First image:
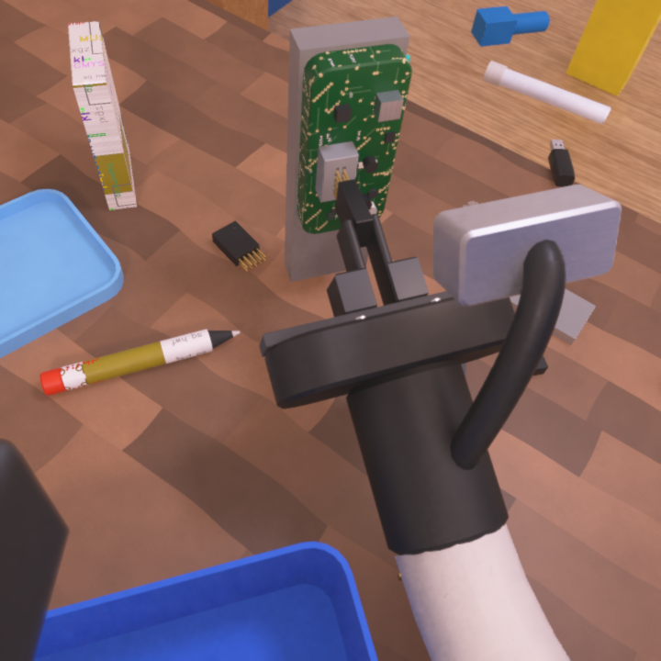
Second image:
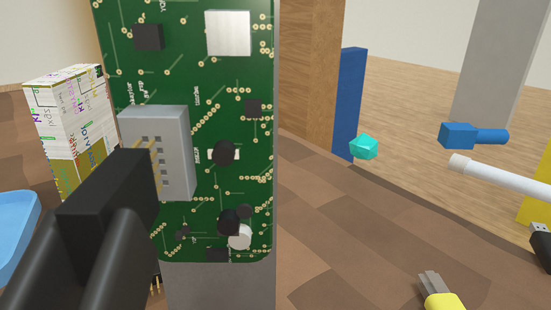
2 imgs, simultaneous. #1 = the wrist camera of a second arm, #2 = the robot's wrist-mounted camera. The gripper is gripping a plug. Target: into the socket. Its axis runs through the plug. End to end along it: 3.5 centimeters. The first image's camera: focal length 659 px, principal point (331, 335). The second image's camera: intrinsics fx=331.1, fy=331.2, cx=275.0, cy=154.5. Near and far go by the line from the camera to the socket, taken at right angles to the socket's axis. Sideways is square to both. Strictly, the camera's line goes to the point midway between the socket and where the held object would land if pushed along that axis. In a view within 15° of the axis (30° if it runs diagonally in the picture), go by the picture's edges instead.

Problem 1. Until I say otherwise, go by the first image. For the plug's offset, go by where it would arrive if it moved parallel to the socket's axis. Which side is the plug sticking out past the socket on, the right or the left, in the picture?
left

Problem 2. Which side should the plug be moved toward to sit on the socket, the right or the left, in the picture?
right
